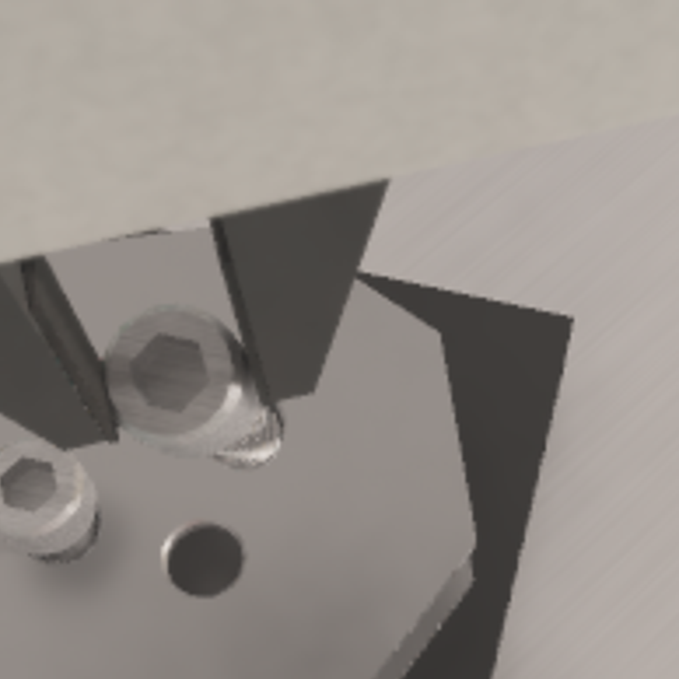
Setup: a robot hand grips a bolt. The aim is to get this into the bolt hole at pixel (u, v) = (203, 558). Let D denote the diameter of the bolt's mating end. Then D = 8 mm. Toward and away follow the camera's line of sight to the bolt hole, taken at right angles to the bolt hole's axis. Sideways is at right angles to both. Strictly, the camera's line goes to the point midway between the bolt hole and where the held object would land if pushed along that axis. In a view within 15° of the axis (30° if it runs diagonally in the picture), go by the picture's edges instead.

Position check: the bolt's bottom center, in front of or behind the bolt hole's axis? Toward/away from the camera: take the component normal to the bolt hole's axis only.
behind
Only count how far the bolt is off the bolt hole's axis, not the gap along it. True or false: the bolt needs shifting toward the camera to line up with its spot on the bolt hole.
True
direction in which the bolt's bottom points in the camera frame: [0.07, 0.09, 0.99]
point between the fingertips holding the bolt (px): [183, 389]
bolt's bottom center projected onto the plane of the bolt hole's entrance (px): [274, 522]
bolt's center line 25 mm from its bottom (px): [184, 385]
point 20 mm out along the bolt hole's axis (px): [173, 501]
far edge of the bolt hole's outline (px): [189, 525]
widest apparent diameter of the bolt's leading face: 72 px
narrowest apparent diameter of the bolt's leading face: 70 px
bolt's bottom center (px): [245, 435]
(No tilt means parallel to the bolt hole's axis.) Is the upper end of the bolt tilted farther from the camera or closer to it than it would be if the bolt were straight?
closer
